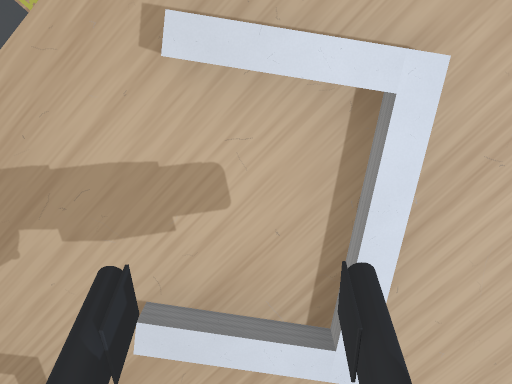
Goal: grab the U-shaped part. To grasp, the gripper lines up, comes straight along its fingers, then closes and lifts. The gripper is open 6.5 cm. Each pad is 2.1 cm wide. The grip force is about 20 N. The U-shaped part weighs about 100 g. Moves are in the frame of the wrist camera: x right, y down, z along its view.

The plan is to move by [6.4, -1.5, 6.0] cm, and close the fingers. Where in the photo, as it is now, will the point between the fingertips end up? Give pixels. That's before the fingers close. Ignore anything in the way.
[384, 226]

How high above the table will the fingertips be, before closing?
1.1 cm

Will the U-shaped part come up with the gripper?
Yes.

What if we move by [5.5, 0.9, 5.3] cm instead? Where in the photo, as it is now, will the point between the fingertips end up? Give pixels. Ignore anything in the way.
[369, 283]

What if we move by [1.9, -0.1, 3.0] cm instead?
[290, 268]

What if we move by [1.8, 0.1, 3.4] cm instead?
[285, 273]

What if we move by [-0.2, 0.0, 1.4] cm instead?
[231, 279]
